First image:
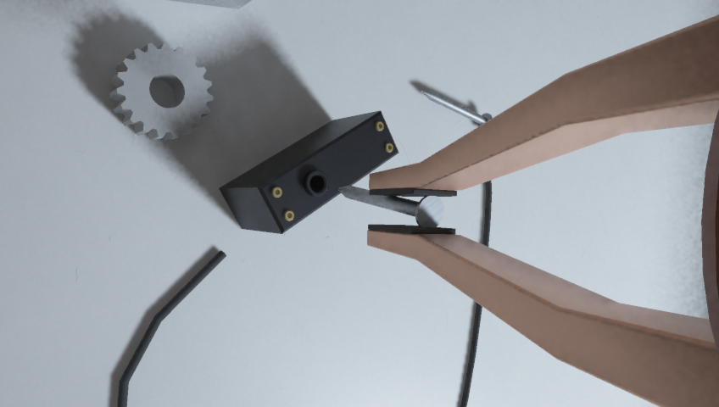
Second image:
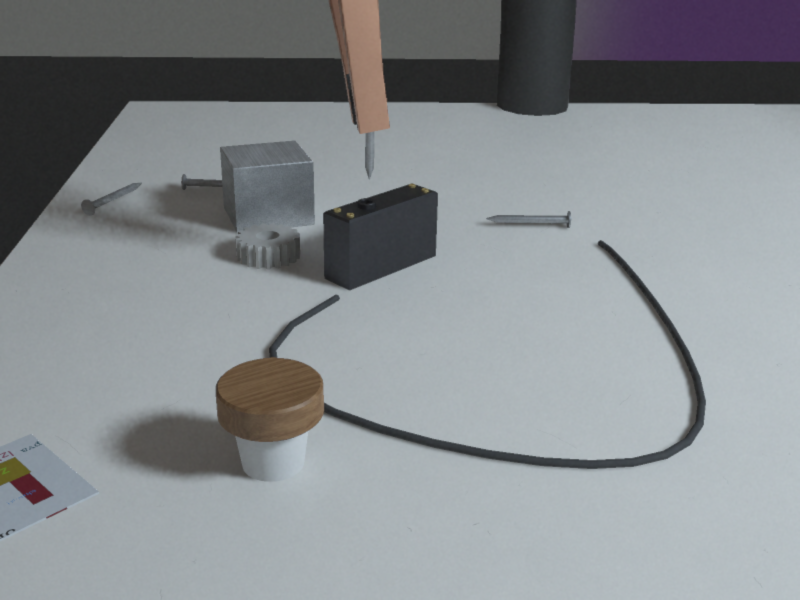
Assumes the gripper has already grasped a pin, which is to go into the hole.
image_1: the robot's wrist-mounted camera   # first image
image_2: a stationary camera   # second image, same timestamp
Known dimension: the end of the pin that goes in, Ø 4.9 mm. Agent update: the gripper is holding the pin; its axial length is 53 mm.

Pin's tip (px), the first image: (338, 189)
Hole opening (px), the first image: (318, 183)
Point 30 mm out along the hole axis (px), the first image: (361, 181)
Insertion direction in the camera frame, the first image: [-0.58, -0.01, 0.81]
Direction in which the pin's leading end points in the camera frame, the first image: [-0.56, -0.16, 0.82]
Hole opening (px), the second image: (366, 201)
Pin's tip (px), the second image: (369, 179)
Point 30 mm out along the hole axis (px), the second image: (366, 148)
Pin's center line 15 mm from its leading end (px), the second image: (369, 154)
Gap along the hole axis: 13.5 mm
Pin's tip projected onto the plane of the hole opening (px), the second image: (369, 202)
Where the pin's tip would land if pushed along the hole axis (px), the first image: (320, 189)

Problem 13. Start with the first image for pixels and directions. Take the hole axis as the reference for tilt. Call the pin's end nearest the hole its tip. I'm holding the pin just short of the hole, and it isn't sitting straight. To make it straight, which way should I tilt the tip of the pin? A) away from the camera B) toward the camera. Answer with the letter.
B

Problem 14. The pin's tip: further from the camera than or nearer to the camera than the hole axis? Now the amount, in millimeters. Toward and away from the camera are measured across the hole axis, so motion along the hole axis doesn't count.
0.9 mm further

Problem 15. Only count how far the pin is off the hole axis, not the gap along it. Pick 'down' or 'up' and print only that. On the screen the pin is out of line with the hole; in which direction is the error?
down

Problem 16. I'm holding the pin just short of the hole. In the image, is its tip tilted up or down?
Up

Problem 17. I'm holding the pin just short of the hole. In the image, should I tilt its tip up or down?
Down
